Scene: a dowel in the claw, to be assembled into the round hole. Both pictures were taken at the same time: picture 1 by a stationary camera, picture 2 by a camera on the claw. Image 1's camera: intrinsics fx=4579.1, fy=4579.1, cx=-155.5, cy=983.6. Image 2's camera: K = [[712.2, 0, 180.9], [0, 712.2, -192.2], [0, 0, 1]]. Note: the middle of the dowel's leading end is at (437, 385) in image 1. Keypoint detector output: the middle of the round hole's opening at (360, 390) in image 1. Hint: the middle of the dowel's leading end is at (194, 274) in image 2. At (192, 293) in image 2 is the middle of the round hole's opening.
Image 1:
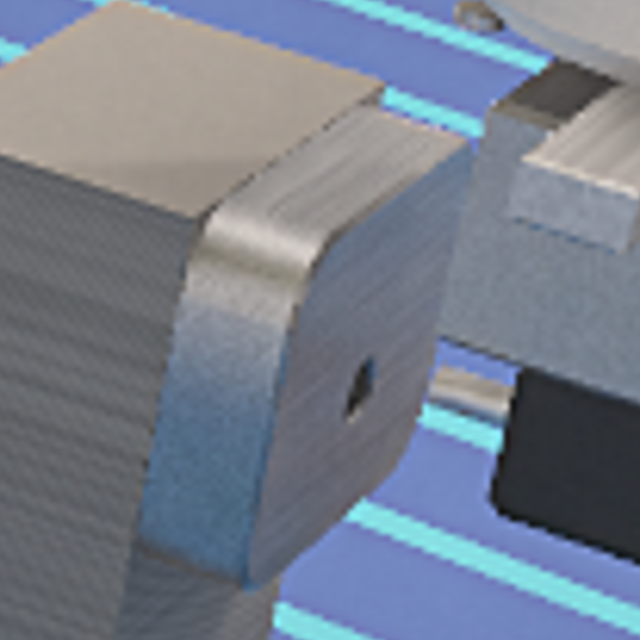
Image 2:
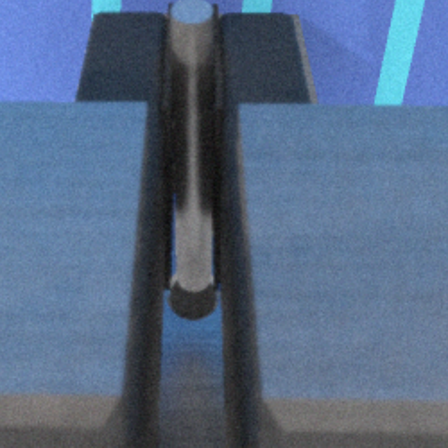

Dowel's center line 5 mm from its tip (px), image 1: (484, 400)
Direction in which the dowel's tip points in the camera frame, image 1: [-0.88, -0.34, 0.34]
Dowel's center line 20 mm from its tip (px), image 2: (192, 147)
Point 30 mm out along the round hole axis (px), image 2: (192, 108)
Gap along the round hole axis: 7.7 mm
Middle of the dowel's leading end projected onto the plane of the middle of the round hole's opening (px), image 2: (194, 318)
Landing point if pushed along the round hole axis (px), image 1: (366, 361)
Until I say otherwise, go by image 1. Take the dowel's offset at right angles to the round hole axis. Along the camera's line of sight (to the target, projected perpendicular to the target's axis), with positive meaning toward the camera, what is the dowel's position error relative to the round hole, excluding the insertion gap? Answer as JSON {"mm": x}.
{"mm": 1.5}
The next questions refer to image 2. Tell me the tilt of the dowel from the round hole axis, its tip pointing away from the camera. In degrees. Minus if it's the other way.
0.6
